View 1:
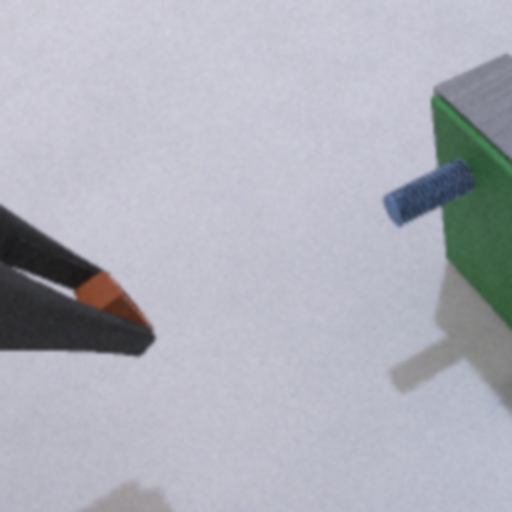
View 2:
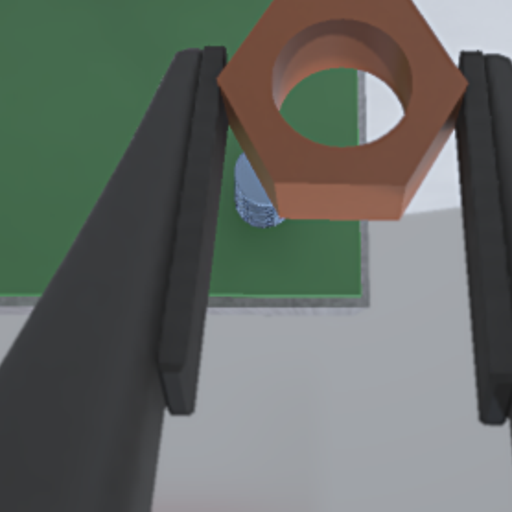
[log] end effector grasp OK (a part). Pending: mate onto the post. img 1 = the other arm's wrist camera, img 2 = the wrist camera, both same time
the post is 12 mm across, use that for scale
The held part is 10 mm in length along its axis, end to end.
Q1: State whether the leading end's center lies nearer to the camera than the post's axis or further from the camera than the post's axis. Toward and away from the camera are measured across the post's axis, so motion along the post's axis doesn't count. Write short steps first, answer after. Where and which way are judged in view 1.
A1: Leading end at (130, 299), post at (391, 211)
Gap along the axis ≈ 82.6 mm
Pushed straight on, it lands at (379, 178)
Its miss has a component of 4.0 px nearer to the camera
Scale that way ≈ 0.92 px/mm
Offset = 4.0 / 0.92 = 4.3 mm
Answer: nearer

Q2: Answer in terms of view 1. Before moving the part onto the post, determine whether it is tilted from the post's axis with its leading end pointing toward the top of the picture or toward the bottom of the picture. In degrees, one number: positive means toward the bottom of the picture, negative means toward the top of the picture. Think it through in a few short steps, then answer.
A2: Leading end at (130, 299)
10 mm back along its center line: (100, 321)
If it were straight, that would be at (96, 316)
The difference has a component of 6.3 px toward the bottom of the picture
At about 3.64 px/mm, that's 6.3 / 3.64 = 1.7 mm
Its tail end leans asin(1.7 / 10) = 10° that way, so its leading end points toward the top of the picture
Answer: -10

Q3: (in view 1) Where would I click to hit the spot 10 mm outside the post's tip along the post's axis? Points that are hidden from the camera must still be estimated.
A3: (364, 224)

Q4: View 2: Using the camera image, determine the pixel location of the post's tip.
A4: (267, 173)

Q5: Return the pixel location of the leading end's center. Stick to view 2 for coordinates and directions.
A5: (341, 125)

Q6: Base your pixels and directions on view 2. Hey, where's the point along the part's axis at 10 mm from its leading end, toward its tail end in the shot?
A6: (341, 82)

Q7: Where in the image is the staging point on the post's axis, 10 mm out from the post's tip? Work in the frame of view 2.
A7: (269, 162)

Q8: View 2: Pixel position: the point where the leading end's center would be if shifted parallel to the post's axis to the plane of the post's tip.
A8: (295, 234)

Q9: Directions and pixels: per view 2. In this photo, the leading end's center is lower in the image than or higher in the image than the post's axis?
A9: lower

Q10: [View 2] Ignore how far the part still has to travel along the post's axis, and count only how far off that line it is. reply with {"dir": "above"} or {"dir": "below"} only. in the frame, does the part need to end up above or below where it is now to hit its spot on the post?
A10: {"dir": "above"}
